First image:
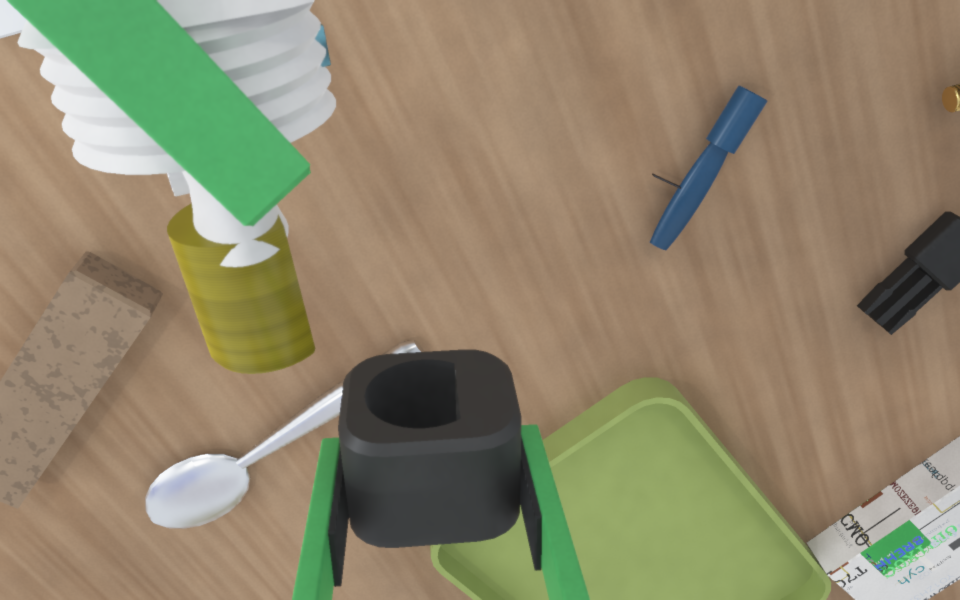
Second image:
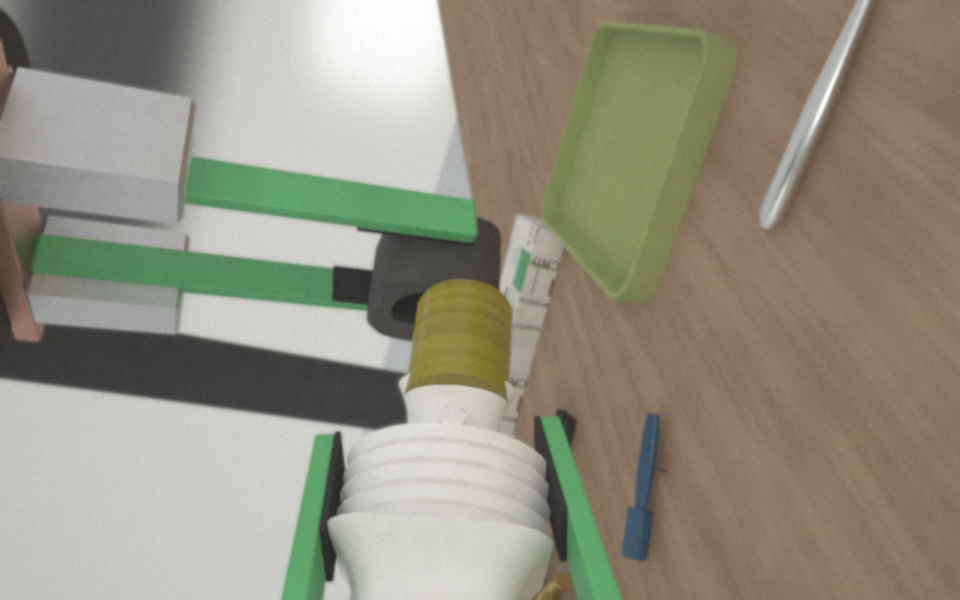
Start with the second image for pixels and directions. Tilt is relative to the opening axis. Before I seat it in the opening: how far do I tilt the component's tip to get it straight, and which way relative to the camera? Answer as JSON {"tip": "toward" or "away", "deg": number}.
{"tip": "toward", "deg": 6}
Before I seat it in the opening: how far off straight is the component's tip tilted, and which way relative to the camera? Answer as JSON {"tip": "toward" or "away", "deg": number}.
{"tip": "away", "deg": 6}
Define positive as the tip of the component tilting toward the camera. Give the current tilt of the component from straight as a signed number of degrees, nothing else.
-6
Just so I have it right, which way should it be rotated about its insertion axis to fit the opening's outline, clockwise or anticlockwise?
Clockwise
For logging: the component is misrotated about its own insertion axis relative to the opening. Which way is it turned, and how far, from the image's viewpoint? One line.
counterclockwise 18 degrees
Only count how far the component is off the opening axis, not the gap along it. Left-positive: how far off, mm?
-7.3 mm
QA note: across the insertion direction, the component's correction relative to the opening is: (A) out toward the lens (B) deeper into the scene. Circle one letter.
B
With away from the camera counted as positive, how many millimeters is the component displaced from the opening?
-23.5 mm
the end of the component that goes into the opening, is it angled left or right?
right
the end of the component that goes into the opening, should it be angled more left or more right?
left
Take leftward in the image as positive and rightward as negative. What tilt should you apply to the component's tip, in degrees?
2°
